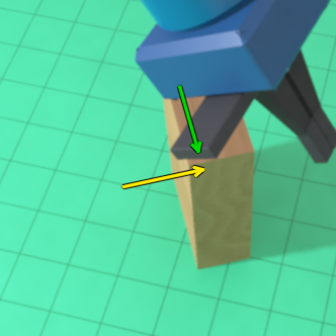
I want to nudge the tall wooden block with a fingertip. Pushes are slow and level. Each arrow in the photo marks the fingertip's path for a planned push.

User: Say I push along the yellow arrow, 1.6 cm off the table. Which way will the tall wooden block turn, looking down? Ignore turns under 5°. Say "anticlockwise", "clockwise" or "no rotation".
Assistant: clockwise
